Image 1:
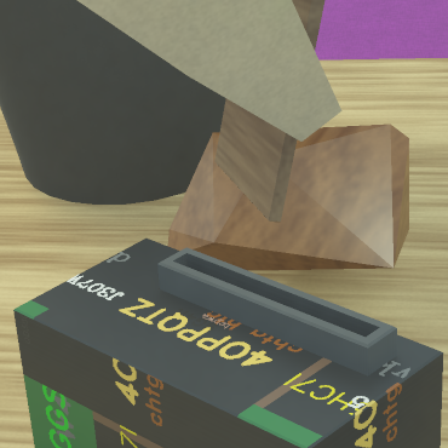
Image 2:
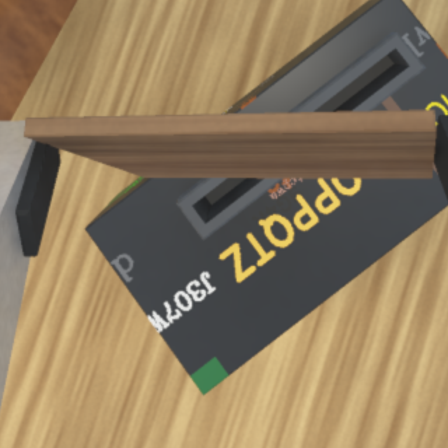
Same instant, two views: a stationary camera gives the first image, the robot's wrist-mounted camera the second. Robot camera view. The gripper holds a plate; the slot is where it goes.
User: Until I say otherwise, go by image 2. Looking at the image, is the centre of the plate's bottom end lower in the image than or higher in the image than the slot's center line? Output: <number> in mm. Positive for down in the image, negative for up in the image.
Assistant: 3.0

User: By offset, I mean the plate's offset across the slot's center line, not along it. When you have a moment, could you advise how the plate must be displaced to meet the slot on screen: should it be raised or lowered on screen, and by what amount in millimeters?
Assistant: Raised, 3.0 mm

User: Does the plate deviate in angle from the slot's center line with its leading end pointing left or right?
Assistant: Right

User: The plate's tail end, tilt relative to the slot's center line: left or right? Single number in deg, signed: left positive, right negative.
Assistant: 11

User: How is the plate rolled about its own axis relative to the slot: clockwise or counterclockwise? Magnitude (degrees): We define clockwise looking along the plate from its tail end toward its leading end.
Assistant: 37° clockwise

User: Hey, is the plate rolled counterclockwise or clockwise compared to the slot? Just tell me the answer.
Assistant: Clockwise

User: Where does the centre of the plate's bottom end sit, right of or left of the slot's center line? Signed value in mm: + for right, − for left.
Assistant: -3.7

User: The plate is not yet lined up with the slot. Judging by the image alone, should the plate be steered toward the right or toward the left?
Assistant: Toward the right

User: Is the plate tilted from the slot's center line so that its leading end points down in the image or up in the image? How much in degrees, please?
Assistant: 16° down

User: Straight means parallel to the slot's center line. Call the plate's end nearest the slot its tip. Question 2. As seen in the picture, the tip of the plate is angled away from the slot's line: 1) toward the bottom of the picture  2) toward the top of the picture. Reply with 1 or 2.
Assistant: 1
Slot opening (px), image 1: (270, 292)
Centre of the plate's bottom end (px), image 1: (244, 190)
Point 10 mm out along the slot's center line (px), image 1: (268, 242)
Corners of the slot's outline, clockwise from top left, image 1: (172, 261), (186, 252), (380, 327), (365, 337)
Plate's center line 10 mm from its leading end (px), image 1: (255, 133)
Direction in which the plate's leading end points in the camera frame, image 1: [-0.15, 0.94, 0.31]
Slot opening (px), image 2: (300, 135)
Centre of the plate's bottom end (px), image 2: (282, 171)
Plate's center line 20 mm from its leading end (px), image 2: (255, 152)
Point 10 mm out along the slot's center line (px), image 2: (303, 143)
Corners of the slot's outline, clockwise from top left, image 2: (191, 205), (395, 47), (410, 66), (205, 224)
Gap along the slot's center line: 18.7 mm
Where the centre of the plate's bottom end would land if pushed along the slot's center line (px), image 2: (279, 153)
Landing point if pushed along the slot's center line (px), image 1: (249, 284)

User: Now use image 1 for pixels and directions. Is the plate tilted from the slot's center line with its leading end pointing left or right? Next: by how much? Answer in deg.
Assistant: 13° left
